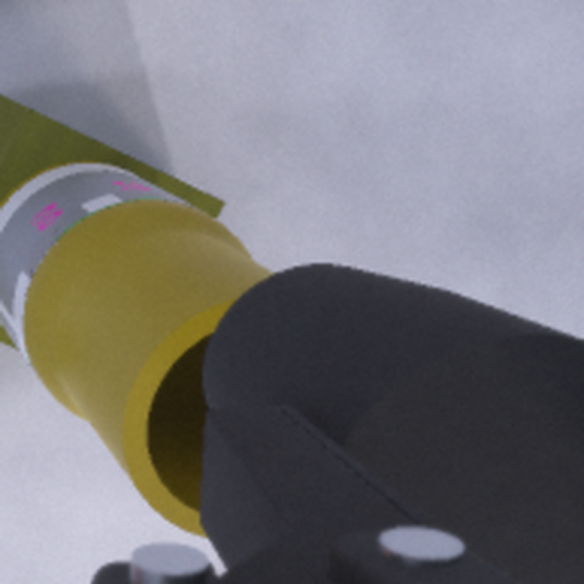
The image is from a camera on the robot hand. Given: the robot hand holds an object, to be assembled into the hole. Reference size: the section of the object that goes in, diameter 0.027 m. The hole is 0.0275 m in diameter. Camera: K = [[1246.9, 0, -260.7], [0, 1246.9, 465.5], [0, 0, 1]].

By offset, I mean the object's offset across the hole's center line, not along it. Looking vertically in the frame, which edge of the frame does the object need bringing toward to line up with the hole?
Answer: The bottom edge
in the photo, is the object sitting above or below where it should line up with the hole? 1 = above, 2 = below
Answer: 1
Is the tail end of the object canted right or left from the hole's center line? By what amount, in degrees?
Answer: 0 deg
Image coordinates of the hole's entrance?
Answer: (255, 422)
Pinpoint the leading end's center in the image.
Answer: (305, 363)
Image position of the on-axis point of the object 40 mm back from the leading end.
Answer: (496, 500)
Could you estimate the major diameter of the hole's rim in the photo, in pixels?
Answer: 227 px
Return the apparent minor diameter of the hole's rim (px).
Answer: 193 px
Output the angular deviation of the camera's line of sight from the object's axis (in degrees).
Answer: 28 deg
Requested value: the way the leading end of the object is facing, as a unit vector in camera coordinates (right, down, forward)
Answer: [0.03, -0.36, 0.93]
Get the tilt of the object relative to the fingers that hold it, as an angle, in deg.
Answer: 0 deg
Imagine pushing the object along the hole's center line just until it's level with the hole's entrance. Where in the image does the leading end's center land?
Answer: (258, 329)
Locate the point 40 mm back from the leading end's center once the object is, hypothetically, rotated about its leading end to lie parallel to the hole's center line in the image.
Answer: (496, 500)
